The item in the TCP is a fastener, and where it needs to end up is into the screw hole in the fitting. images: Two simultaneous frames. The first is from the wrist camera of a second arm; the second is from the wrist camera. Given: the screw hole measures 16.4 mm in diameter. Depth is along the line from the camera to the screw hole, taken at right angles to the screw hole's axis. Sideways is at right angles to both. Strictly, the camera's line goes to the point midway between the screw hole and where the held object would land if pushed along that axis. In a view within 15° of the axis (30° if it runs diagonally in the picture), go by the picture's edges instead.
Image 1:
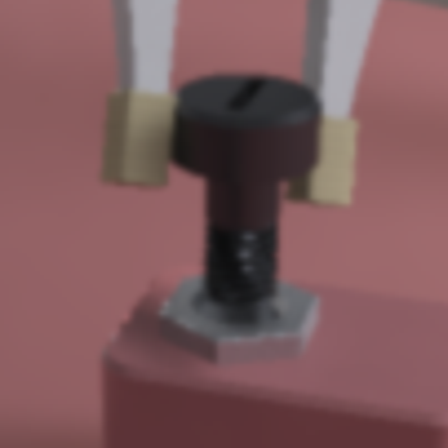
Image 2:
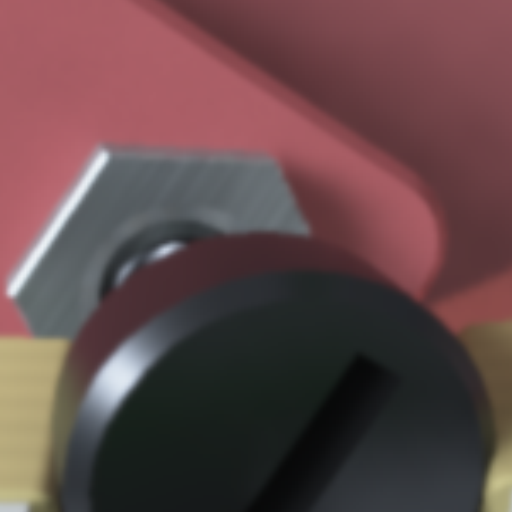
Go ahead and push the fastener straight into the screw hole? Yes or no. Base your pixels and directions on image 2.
Yes. It's lined up and straight, so guide it straight in.
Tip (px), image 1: [239, 293]
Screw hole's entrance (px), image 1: [240, 303]
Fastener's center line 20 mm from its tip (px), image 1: [242, 205]
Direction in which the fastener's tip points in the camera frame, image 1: [-0.07, 0.88, 0.47]
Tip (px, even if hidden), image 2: [186, 308]
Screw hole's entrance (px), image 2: [181, 302]
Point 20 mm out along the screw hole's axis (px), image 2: [216, 366]
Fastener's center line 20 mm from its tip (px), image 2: [224, 375]
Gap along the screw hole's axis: 2.2 mm
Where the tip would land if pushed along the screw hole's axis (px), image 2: [182, 302]
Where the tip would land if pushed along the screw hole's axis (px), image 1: [239, 303]
